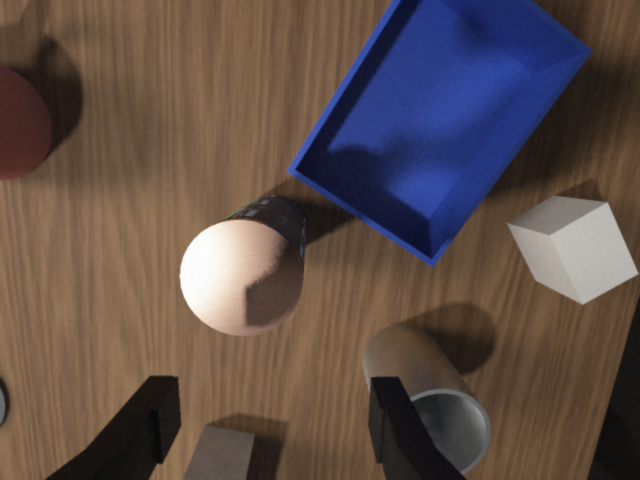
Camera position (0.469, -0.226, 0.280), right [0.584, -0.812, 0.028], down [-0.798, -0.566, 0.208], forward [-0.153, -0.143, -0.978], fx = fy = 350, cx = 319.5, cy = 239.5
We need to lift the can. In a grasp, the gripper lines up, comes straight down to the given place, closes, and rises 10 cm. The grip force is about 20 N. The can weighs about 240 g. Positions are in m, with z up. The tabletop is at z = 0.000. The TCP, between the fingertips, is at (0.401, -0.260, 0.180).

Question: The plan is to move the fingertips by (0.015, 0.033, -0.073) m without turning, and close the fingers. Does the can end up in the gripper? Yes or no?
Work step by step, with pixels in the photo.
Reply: Open fingertips: (191, 252) and (312, 254)
Their height above the table: 0.106 m
Way in: clear.
The fingers overlap it by 0.028 m from their tips.
Width at the pads: 0.052 m
Once gripped, the pads press on it head-on.
Weight: about 240 g
Center of mass: (262, 245), 0.005 m horizontally from the middle of where it's gripped
The pads can hold that.
Answer: Yes

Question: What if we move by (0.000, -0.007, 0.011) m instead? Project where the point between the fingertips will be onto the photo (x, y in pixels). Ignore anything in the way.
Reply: (292, 437)

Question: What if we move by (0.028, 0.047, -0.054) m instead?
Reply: (234, 221)

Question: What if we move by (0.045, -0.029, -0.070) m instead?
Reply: (385, 274)

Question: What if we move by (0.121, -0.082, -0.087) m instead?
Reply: (539, 210)
